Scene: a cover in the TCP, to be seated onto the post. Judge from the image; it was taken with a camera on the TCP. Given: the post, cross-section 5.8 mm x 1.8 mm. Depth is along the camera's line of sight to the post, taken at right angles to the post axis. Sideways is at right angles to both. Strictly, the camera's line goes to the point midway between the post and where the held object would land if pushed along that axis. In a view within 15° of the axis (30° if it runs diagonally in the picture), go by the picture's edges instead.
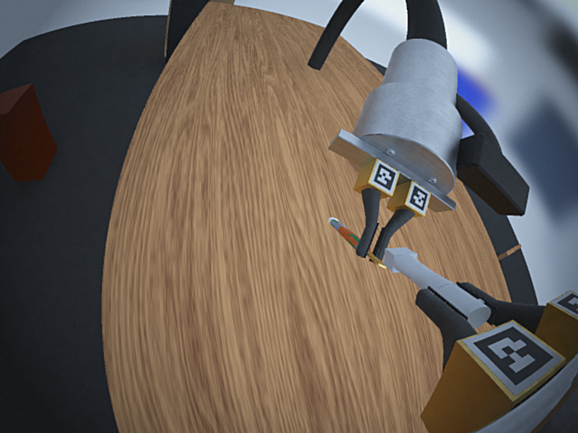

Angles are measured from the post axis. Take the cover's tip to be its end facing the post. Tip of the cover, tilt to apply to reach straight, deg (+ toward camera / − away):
2°
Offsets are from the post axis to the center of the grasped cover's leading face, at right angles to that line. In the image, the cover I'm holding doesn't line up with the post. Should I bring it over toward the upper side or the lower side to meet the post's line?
lower
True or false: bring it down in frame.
True
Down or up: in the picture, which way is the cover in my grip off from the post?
up
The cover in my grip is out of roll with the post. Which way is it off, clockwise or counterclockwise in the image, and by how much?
Counterclockwise, by 26°.
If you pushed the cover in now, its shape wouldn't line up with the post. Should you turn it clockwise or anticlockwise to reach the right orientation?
Turn it clockwise.
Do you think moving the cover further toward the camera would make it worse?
No
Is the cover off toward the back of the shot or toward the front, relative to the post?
Toward the back
